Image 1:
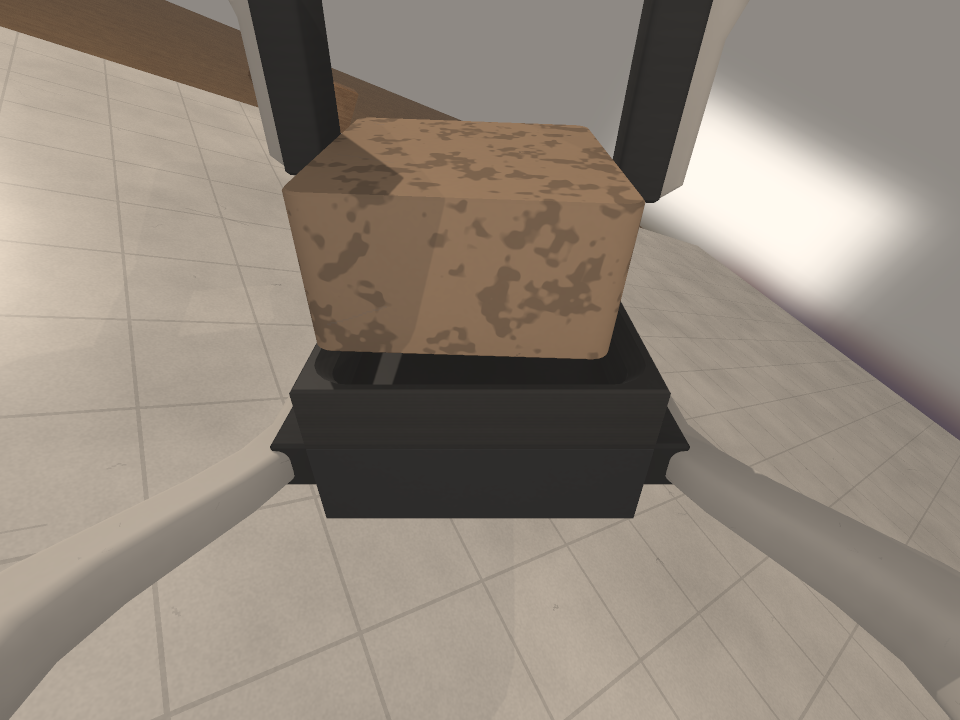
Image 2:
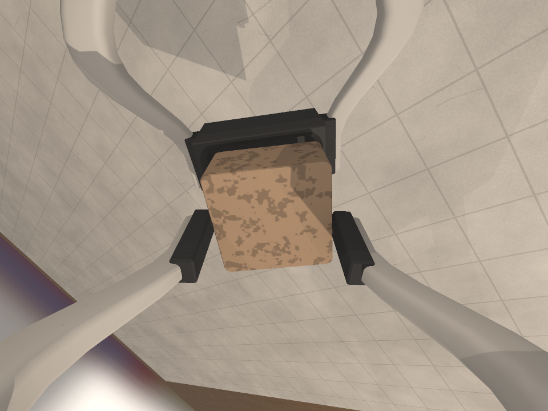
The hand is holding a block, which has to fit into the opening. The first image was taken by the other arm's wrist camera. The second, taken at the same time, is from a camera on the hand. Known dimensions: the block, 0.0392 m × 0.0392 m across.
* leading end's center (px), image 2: [272, 194]
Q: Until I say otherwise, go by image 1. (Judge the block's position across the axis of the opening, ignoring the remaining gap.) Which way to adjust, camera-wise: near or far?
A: Far.
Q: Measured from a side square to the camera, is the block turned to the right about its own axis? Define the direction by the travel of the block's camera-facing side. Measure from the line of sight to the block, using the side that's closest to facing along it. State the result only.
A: no
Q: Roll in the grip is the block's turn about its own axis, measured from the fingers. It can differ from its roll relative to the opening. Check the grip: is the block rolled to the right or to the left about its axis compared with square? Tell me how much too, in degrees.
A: right, 7°
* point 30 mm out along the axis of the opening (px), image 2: [269, 241]
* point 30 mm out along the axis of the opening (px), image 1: [479, 103]
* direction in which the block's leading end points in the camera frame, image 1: [-0.03, 0.79, 0.62]
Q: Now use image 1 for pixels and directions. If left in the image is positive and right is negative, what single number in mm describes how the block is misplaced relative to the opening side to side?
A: +2.1 mm
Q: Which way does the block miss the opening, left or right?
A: left
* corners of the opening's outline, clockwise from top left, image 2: [202, 151], [317, 135], [320, 227], [228, 238]
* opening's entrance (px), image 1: [479, 302]
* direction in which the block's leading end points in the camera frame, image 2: [0.00, -0.50, 0.86]
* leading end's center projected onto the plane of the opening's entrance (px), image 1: [467, 305]
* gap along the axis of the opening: 4.0 mm
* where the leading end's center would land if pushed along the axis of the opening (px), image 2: [272, 189]
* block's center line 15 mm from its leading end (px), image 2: [272, 215]
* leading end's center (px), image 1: [467, 284]
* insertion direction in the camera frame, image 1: [0.00, 0.82, 0.57]
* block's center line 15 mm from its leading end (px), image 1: [468, 191]
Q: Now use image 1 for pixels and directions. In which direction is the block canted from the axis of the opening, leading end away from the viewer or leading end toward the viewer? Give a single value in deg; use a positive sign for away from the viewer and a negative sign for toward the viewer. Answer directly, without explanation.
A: 3
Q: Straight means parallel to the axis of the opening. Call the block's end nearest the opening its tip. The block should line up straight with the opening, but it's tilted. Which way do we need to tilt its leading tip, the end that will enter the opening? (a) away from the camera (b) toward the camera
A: b
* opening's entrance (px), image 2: [267, 193]
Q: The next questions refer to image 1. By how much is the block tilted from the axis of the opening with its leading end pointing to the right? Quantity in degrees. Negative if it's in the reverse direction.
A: -2
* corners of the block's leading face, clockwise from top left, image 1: [371, 232], [569, 239], [611, 361], [312, 351]
